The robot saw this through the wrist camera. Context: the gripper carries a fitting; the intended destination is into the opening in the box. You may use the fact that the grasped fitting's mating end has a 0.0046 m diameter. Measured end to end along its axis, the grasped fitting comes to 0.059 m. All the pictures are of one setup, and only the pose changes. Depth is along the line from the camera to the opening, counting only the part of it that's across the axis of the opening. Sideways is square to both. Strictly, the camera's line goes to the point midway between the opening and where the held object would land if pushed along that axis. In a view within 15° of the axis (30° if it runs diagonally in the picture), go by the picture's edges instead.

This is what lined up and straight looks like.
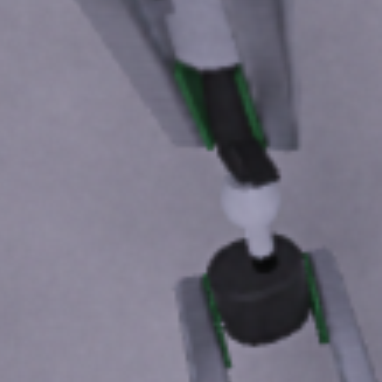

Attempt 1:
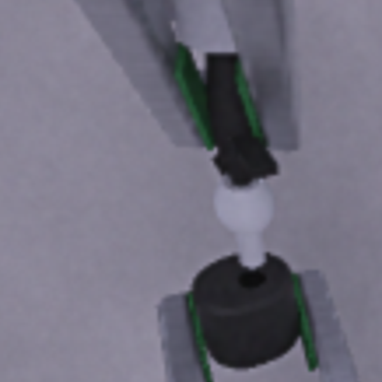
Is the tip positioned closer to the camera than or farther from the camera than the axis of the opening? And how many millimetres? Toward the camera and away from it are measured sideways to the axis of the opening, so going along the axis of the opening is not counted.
Farther, 2.3 mm

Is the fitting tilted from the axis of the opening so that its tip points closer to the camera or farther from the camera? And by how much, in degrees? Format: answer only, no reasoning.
Farther, 0.7°
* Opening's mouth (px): (251, 278)

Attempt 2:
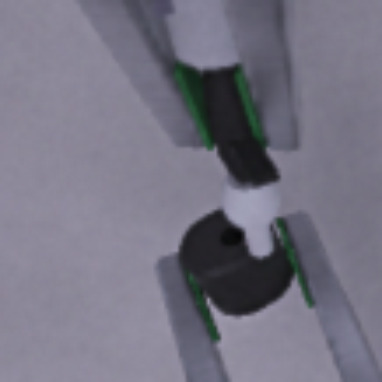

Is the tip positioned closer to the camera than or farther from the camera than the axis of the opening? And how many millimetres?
Closer, 6.7 mm

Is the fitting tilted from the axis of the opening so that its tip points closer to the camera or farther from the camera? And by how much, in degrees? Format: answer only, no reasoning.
Closer, 0.1°
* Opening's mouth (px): (232, 235)

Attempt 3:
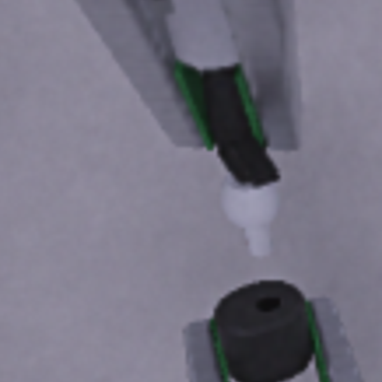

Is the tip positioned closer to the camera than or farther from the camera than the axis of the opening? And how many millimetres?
Closer, 2.9 mm

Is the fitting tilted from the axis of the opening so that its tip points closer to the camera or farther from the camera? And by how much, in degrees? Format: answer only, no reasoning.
Farther, 12.3°
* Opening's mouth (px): (268, 303)

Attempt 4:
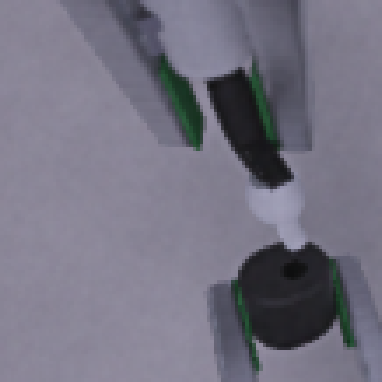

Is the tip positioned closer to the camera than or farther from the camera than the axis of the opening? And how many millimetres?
Farther, 0.2 mm

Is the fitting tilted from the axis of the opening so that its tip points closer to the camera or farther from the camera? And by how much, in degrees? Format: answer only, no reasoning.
Farther, 2.1°
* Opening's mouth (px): (294, 268)
